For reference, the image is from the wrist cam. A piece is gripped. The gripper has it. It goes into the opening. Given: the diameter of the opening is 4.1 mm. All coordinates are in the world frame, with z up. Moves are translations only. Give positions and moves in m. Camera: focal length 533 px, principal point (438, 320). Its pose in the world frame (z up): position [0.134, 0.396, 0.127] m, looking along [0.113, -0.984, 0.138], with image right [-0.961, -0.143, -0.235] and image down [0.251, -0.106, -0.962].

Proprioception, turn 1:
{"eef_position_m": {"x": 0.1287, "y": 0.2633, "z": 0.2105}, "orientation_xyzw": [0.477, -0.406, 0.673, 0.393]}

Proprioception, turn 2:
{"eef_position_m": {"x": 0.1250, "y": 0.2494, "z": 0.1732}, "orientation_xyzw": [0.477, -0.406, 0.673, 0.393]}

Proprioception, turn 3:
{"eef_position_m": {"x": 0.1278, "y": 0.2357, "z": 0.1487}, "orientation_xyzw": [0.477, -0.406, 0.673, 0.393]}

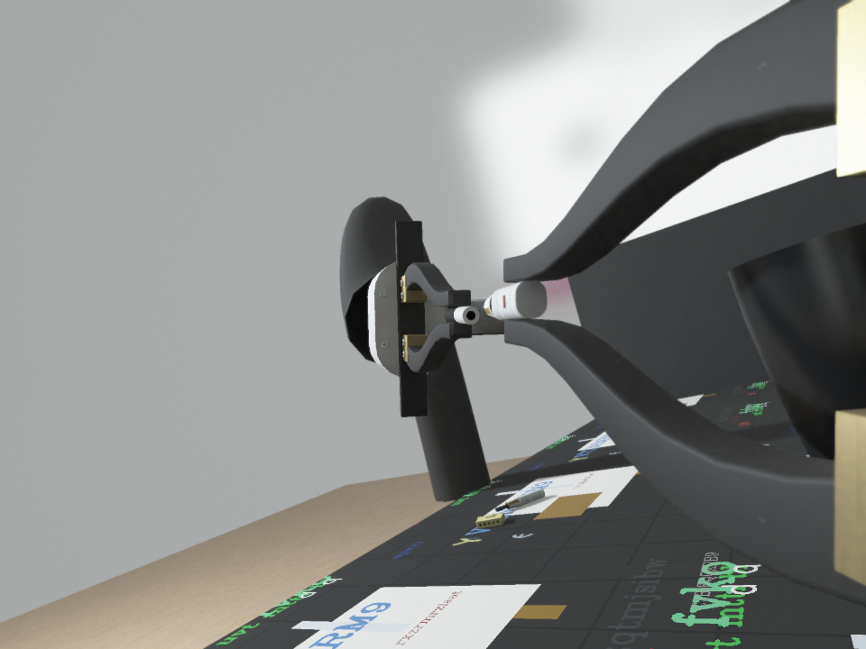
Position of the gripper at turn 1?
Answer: {"x": 0.1287, "y": 0.2633, "z": 0.2105}
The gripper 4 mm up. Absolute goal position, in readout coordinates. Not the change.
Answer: {"x": 0.1278, "y": 0.2357, "z": 0.1527}
